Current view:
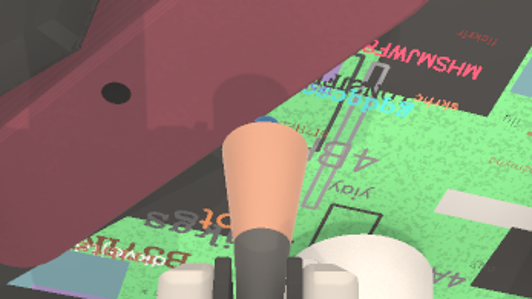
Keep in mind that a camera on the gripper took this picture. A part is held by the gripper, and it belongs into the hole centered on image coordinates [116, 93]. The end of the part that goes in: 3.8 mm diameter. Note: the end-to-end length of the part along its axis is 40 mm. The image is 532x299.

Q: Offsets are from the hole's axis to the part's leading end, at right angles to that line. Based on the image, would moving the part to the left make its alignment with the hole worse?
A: No
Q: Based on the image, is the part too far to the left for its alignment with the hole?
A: No
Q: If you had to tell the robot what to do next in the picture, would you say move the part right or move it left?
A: I'd say move it left.
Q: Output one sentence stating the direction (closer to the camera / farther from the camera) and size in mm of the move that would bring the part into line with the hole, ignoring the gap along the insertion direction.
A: Move it 7.7 mm farther from the camera.
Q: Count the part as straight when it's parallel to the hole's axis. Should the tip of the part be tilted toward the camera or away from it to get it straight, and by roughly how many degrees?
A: Away from the camera, 3°
